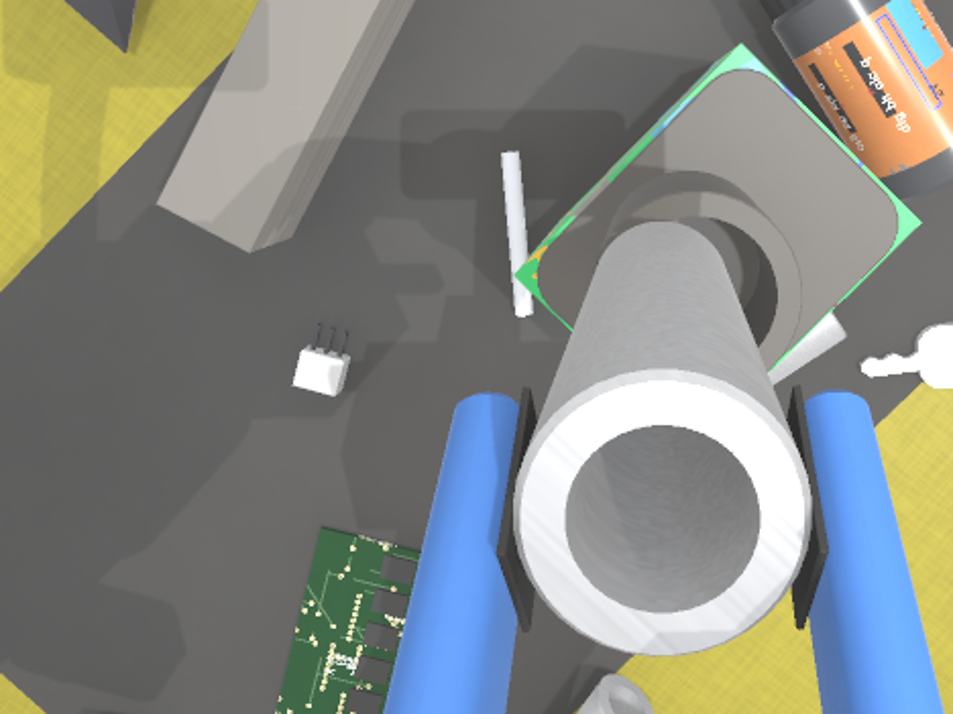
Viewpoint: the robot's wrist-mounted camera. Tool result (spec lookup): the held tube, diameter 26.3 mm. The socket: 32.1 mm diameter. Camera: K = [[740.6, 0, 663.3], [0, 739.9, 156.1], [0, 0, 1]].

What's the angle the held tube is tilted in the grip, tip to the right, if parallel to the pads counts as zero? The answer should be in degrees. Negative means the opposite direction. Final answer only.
0
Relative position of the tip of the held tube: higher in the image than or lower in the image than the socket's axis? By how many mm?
2.2 mm higher
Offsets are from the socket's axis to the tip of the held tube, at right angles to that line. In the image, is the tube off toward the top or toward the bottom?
Top
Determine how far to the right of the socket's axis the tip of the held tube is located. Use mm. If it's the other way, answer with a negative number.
-6.9
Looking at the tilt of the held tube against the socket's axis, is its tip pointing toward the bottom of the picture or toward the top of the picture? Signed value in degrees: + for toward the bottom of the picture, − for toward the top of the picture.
0
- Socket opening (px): (696, 296)
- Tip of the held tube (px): (661, 287)
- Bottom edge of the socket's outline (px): (696, 376)
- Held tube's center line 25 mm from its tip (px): (661, 326)
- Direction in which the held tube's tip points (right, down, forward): [0.00, -0.07, 1.00]
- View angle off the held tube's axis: 14°
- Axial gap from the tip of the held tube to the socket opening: 1.4 mm
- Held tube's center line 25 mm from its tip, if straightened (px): (661, 326)
